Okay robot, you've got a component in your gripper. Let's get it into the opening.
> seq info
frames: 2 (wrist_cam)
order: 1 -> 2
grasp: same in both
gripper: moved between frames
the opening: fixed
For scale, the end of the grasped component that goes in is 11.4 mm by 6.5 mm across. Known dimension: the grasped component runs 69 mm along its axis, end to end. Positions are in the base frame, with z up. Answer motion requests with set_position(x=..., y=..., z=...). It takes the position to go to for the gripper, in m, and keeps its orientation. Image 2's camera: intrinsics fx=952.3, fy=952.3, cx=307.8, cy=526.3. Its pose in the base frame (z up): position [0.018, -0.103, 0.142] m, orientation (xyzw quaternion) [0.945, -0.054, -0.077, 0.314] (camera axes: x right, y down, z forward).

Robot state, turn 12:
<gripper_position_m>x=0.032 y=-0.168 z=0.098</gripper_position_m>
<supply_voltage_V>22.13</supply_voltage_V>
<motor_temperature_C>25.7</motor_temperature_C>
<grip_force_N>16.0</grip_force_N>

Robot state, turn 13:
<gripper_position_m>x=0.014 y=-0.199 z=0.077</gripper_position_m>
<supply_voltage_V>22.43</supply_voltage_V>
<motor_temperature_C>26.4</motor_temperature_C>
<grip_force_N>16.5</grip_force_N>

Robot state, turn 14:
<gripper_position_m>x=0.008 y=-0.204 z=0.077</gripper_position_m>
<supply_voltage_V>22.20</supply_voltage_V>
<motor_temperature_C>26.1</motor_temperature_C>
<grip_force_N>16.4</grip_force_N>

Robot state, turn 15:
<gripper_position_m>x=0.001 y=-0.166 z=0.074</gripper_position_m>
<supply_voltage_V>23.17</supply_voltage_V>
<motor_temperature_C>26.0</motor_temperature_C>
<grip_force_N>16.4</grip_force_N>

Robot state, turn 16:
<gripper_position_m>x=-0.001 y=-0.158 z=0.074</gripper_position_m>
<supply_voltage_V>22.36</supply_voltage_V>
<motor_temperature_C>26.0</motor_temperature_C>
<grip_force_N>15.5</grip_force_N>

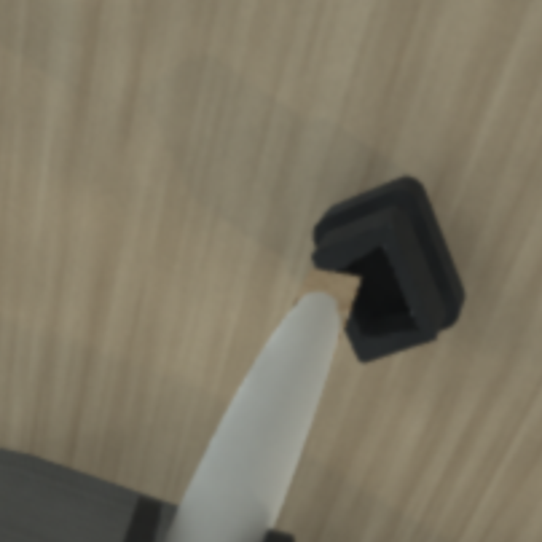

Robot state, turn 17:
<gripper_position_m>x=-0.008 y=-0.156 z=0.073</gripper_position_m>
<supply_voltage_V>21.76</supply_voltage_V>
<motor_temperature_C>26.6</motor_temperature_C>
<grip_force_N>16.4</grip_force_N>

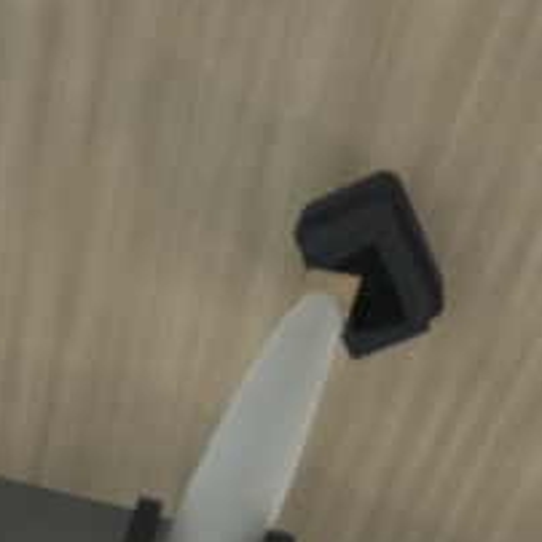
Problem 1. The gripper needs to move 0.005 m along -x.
set_position(x=-0.013, y=-0.156, z=0.073)
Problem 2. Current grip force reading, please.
16.4 N
